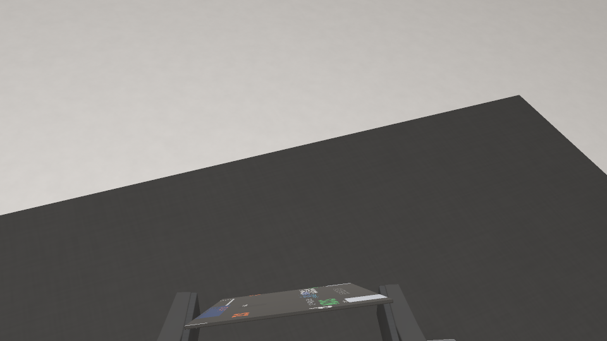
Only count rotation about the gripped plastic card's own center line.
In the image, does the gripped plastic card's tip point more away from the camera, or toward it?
Away

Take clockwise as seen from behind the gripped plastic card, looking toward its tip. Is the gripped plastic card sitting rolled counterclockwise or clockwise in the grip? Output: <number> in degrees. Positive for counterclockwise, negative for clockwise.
+4.9
